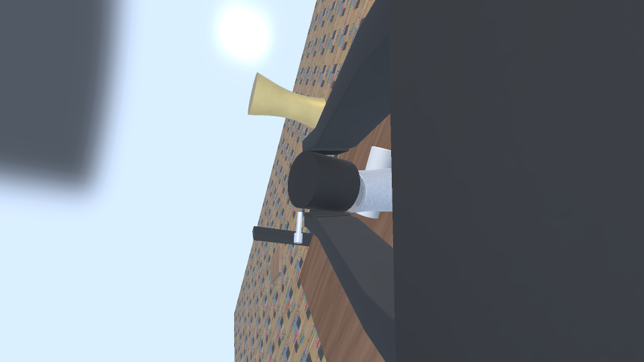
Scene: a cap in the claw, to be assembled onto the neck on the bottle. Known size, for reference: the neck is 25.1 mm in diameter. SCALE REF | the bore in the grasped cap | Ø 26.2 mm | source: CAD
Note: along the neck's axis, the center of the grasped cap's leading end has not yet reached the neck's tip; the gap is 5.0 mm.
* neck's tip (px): [351, 191]
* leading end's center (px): [342, 186]
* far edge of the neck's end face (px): [338, 191]
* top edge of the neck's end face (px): [350, 171]
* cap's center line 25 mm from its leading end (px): [306, 180]
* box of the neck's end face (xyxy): [338, 171, 365, 211]
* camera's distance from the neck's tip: 16.4 cm
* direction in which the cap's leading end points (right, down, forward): [0.81, 0.13, 0.57]
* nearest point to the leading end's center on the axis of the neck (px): [344, 191]
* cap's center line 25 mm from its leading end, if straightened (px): [306, 187]
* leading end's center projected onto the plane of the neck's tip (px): [348, 186]
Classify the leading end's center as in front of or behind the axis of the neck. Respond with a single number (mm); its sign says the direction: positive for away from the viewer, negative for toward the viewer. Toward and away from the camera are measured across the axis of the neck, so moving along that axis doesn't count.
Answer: 2.1
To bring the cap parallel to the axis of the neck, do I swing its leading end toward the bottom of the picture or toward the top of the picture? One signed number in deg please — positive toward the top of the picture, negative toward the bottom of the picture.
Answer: 9
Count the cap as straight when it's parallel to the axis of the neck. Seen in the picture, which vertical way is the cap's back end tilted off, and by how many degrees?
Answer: Up, 9°
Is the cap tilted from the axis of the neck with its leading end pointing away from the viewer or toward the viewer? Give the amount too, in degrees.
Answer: away, 1 degree
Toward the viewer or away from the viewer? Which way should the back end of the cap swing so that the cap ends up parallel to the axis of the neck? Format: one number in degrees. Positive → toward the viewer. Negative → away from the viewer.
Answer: -1
